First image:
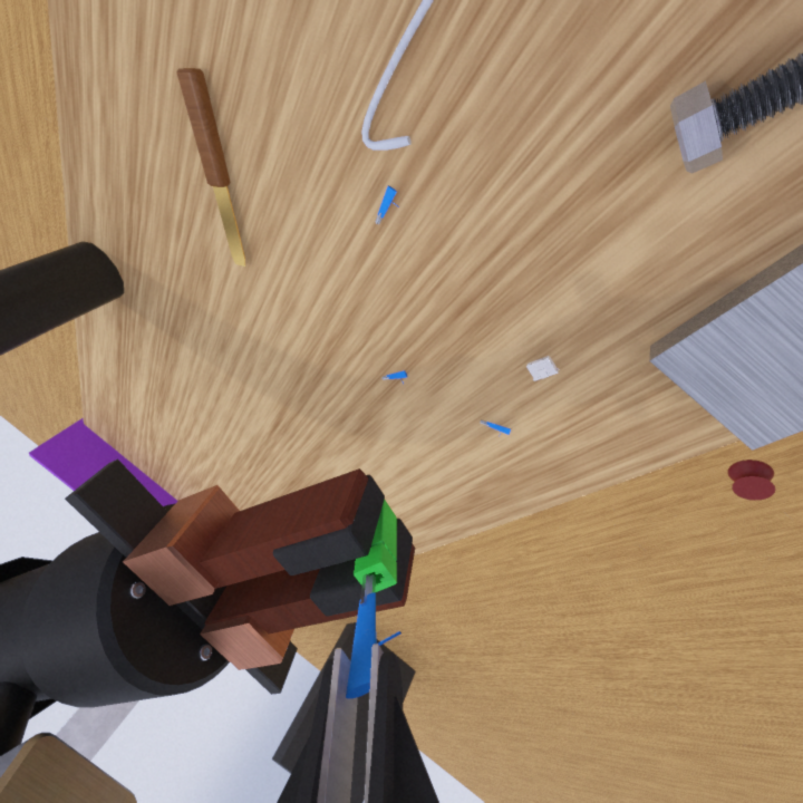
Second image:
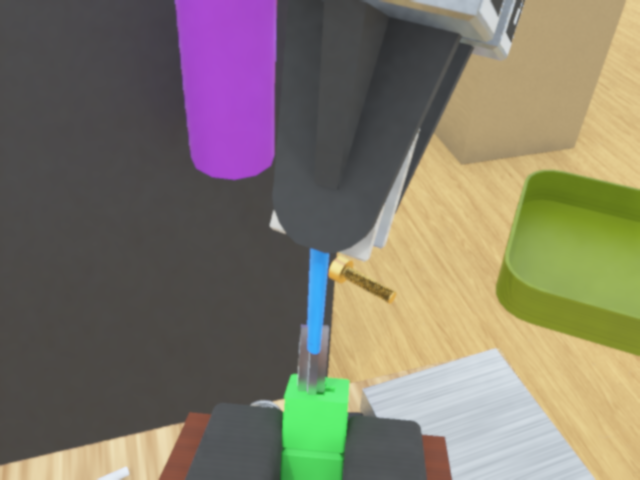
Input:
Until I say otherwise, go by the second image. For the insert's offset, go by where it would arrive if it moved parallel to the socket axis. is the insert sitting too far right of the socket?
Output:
no
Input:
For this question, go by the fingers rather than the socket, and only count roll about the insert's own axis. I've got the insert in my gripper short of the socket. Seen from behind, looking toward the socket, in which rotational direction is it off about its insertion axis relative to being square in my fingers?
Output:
Counter-clockwise
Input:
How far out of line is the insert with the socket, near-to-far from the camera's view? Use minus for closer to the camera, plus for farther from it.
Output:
-1 mm
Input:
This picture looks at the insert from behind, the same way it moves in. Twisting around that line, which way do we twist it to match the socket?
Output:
Clockwise.
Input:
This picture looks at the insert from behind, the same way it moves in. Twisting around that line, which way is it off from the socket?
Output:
Counterclockwise.
